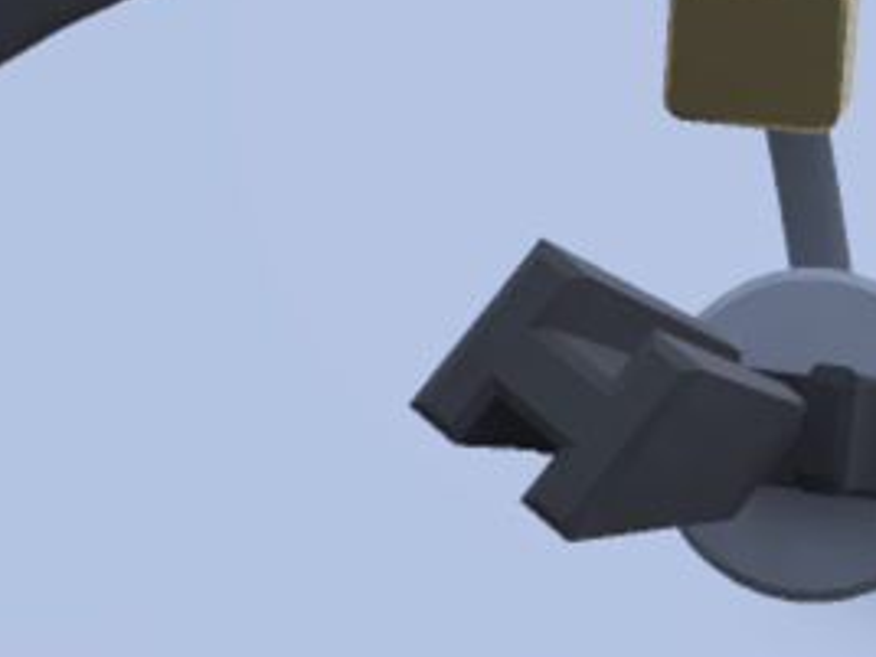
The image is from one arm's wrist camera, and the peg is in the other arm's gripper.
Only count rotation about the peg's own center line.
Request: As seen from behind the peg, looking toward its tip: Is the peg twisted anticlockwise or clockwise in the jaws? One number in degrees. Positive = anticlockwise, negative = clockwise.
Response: +31.4
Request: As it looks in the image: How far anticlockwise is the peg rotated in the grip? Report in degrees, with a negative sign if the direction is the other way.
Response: -31.4
